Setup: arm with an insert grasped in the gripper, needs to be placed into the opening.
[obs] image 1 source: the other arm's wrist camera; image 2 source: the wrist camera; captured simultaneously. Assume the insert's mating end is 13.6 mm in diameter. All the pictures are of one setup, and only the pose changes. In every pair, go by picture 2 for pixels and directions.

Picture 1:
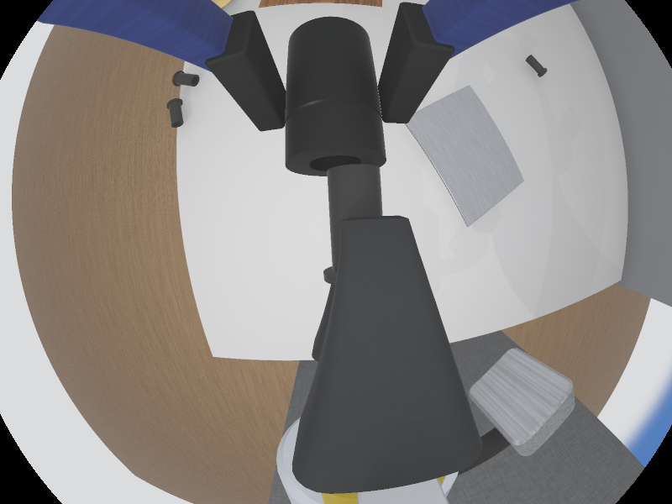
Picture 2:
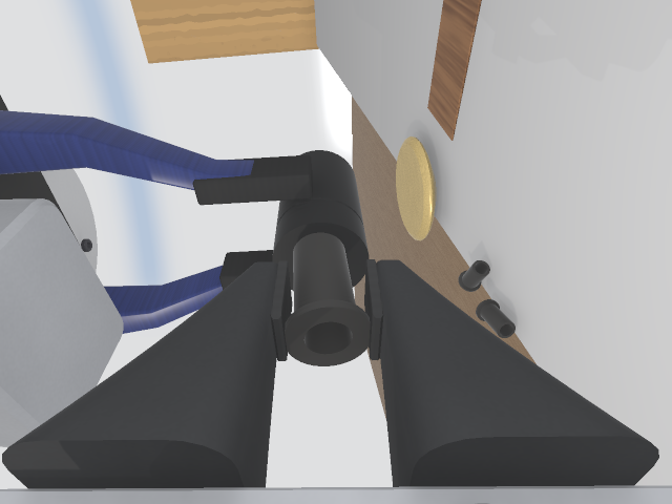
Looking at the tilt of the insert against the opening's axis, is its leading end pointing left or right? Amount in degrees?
Left, 3°
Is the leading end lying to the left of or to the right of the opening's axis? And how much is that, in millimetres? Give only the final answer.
Left, 0.4 mm
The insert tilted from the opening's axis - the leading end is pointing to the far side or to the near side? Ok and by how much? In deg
0°
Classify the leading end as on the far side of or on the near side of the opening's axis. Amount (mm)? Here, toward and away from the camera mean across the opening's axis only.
Near side, 4.4 mm

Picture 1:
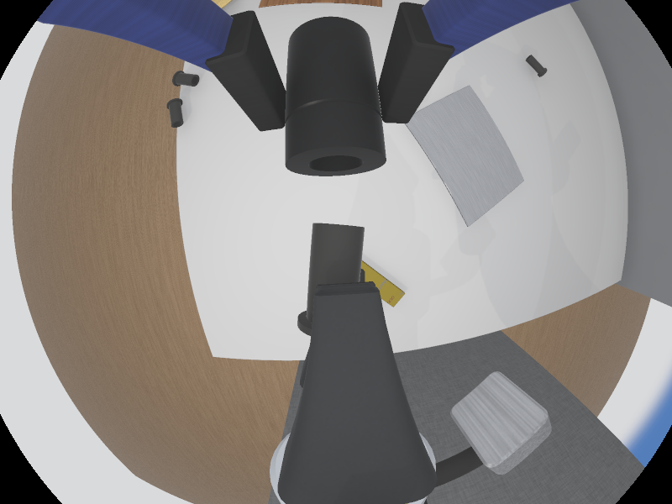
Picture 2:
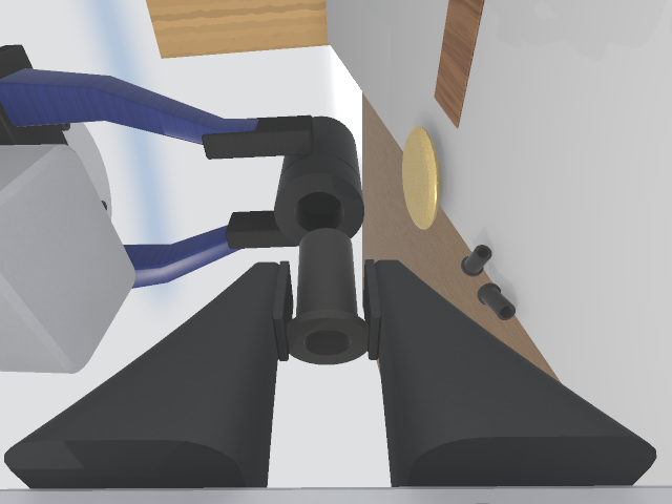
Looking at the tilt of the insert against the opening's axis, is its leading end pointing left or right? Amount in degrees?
Left, 1°
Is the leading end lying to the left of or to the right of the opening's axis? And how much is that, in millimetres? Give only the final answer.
Right, 1.9 mm
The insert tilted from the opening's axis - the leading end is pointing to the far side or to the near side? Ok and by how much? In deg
Near side, 8°
